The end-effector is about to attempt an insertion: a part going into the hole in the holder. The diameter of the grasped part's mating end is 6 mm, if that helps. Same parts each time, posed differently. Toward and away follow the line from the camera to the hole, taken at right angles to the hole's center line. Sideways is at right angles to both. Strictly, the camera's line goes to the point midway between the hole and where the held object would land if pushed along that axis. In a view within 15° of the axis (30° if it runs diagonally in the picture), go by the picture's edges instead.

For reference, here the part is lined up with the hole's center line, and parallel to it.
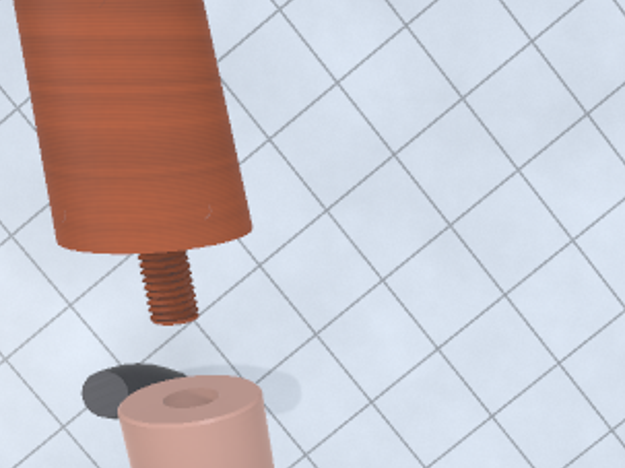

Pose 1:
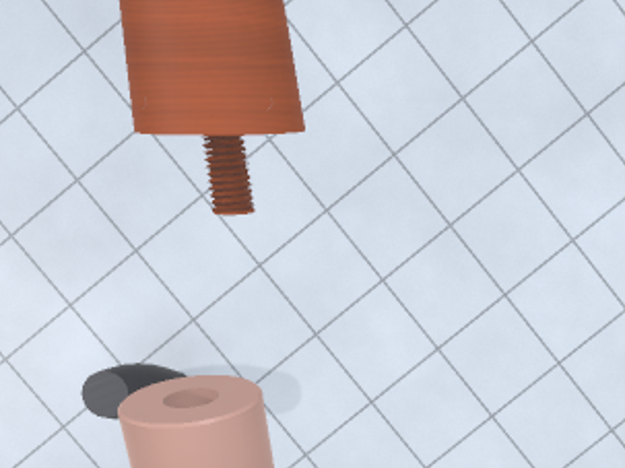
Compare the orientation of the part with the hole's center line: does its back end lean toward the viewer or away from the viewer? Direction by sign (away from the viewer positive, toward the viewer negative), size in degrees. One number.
+3
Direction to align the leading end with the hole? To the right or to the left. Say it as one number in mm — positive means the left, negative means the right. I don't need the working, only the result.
+9.7
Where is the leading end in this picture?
(234, 212)
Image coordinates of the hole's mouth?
(191, 397)

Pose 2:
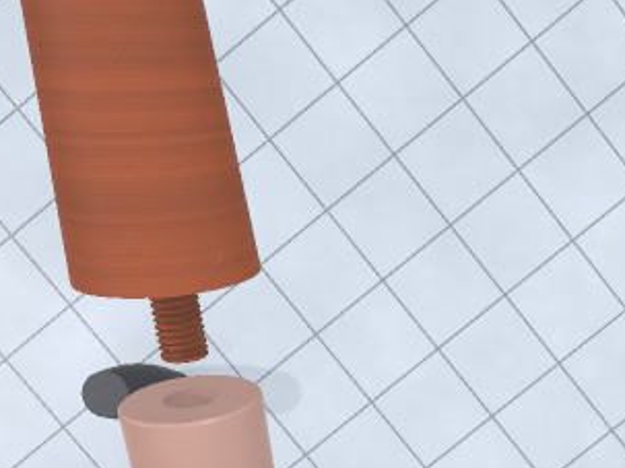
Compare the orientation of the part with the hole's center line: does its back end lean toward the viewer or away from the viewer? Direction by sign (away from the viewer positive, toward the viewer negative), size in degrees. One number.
0
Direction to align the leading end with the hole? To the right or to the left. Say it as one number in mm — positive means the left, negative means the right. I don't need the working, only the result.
+0.3
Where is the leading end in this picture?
(185, 356)
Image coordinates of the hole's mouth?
(191, 397)

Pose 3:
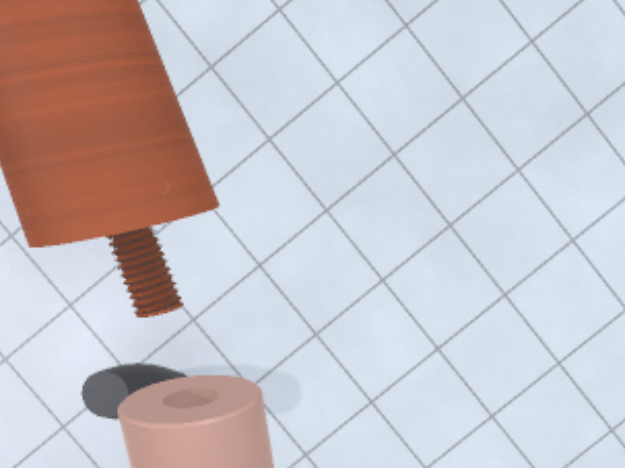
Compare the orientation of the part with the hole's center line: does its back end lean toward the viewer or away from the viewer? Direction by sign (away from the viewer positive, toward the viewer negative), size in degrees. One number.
+7
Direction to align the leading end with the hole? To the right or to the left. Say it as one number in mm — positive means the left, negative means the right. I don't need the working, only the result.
-1.6
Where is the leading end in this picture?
(160, 311)
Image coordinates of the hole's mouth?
(191, 397)

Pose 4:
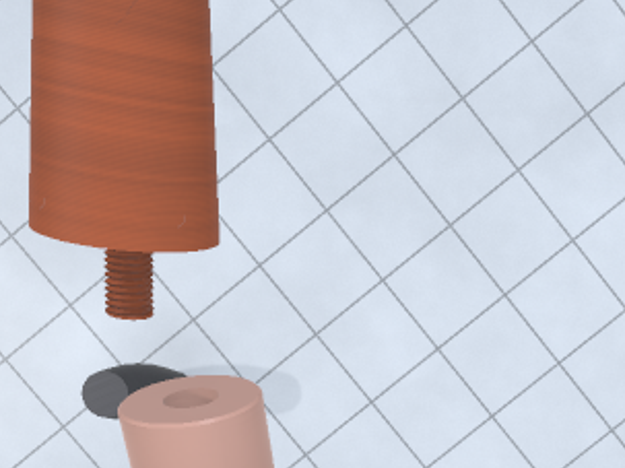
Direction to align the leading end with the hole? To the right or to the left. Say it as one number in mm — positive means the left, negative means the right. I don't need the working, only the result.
-5.3
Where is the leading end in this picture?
(129, 314)
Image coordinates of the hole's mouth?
(191, 397)

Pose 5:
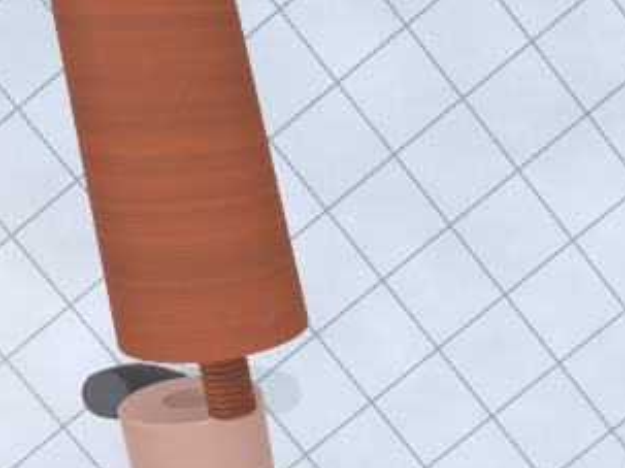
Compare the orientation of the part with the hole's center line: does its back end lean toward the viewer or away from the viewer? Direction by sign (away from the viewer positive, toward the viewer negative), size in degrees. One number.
-1
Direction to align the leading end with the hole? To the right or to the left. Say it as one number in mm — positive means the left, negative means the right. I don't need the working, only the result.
+4.8
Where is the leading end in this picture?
(233, 411)
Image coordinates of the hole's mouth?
(191, 397)

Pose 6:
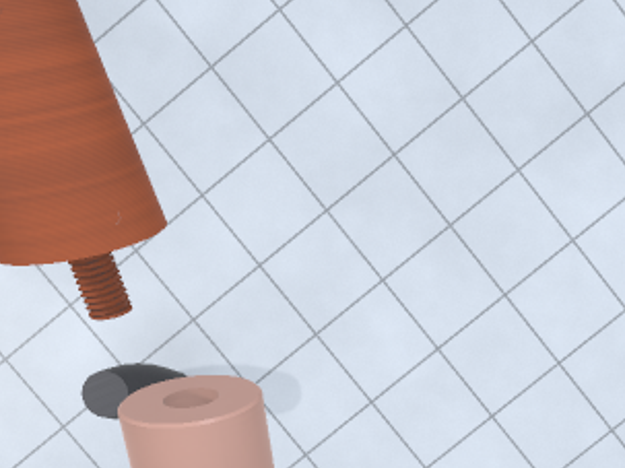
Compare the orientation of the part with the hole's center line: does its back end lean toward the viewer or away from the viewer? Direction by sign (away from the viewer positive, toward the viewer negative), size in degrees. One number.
-1
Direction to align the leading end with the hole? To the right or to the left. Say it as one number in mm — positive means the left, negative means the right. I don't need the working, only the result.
-7.6
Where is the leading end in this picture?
(111, 313)
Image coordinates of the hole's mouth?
(191, 397)

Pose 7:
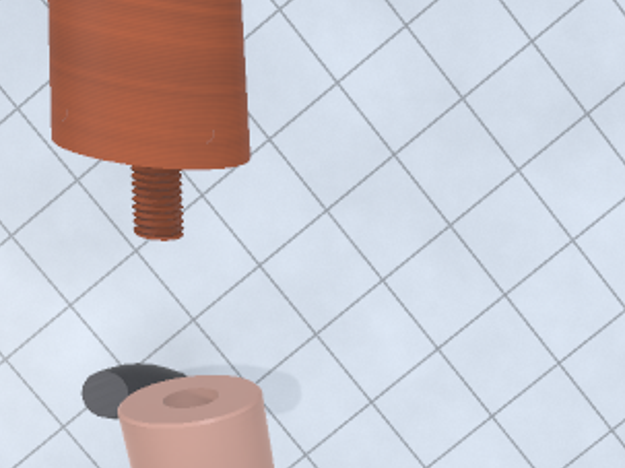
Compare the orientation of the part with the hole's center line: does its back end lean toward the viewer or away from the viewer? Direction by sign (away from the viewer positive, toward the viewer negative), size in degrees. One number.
-6
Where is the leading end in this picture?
(159, 234)
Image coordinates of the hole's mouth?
(191, 397)
